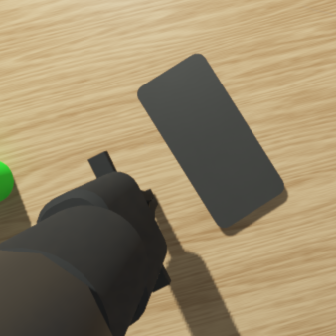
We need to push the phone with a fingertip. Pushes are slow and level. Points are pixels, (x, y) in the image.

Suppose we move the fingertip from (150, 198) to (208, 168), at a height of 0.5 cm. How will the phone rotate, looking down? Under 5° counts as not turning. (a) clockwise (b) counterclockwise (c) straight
b
